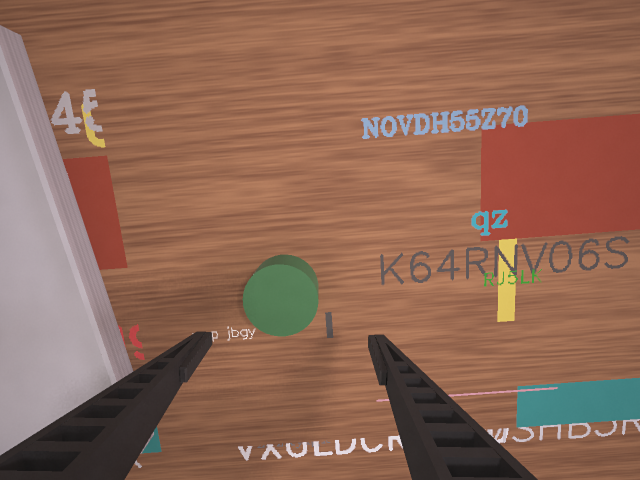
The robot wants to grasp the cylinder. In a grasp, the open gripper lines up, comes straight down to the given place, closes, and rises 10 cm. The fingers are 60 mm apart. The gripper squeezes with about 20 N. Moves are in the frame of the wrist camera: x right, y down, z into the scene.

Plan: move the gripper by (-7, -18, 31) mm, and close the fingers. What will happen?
It's held firmly, and lifts cleanly.

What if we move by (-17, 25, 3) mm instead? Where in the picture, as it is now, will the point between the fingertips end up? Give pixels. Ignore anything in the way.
(247, 400)

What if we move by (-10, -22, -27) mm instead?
(250, 295)

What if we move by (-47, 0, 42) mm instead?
(207, 314)

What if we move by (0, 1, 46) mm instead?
(298, 314)

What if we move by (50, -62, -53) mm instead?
(492, 134)

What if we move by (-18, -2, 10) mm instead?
(249, 325)
